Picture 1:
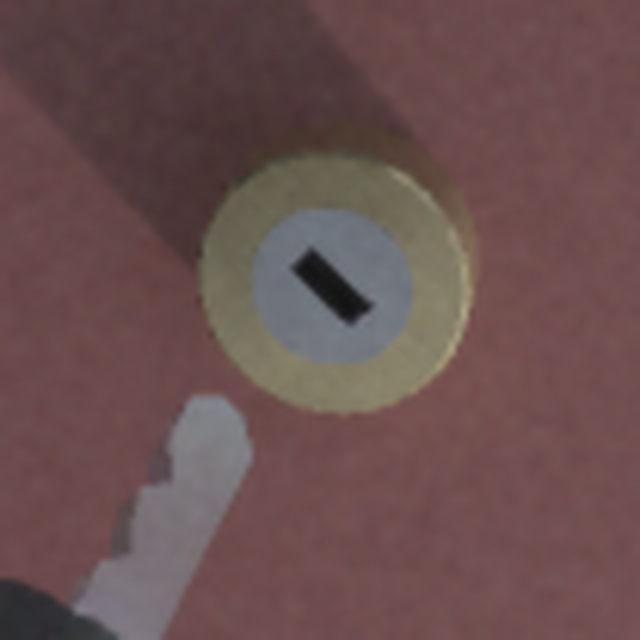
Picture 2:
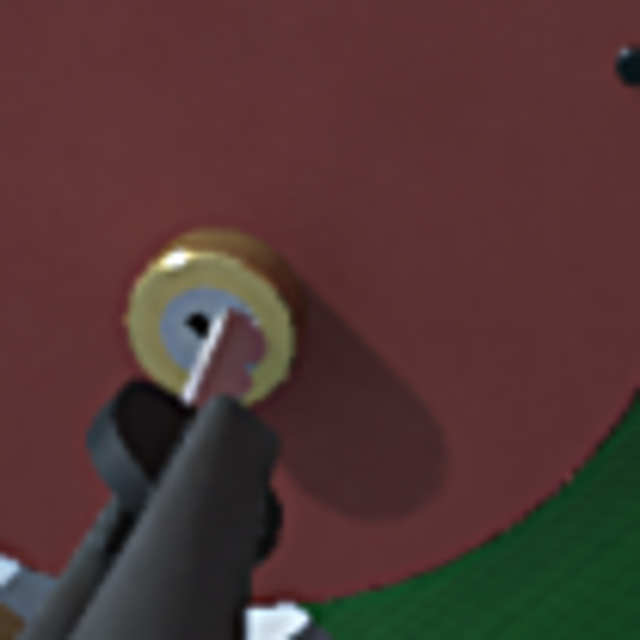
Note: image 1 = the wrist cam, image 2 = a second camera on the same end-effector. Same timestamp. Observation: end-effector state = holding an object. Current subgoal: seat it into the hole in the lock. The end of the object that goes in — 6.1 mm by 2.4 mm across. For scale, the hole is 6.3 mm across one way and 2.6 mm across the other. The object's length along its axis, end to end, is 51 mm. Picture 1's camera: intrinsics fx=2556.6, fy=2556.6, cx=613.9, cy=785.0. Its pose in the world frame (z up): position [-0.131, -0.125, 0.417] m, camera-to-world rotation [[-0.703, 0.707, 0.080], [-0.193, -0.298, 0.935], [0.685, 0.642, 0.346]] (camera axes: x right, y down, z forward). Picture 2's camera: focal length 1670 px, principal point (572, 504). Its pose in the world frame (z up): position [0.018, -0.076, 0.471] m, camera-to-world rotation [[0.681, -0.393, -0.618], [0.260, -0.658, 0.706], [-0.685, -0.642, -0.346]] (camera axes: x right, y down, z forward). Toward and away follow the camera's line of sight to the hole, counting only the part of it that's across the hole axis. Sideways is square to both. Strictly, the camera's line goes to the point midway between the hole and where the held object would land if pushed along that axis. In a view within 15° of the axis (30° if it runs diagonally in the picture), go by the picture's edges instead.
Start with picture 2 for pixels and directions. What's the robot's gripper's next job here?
Tilt the object's rear end 2° to the left and 7° away from the viewer, pivoting on its tip. Move the object 0.0029 m to the left and 0.0087 m away from the viewer. Then slide it straight in.
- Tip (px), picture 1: (221, 416)
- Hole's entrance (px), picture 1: (331, 287)
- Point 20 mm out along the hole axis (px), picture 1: (293, 386)
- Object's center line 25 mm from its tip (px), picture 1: (124, 594)
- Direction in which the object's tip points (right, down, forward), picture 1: [0.13, -0.57, 0.81]
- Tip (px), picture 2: (245, 324)
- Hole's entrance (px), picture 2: (211, 334)
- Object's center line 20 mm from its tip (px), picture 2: (221, 389)
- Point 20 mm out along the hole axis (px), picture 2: (170, 409)
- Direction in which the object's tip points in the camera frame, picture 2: [-0.06, -0.43, 0.90]
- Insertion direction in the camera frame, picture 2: [0.04, -0.50, 0.86]
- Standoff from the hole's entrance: 0.0106 m
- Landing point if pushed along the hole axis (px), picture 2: (263, 287)
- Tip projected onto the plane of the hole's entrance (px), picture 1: (245, 363)
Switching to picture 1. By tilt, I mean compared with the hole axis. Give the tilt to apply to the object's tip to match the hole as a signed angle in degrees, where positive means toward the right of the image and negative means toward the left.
-3°
